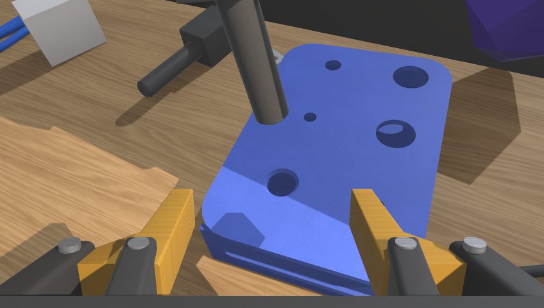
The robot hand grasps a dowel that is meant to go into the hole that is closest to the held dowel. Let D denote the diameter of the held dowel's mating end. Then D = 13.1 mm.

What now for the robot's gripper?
Tilt the dowel's top 7° right and 9° towards the camera, pivoting on its tip. Shift the dowel 1 mm left and 1 mm away from the camera. Then push it straight in.

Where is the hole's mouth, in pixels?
(281, 182)

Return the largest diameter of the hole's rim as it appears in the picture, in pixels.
29 px

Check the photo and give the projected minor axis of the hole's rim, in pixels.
23 px

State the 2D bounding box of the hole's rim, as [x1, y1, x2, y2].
[266, 170, 295, 194]

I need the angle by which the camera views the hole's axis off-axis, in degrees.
36°

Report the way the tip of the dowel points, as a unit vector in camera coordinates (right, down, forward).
[0.25, 0.73, 0.64]

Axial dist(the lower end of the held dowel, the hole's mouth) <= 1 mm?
No

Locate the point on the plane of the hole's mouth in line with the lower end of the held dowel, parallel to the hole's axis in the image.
(283, 183)
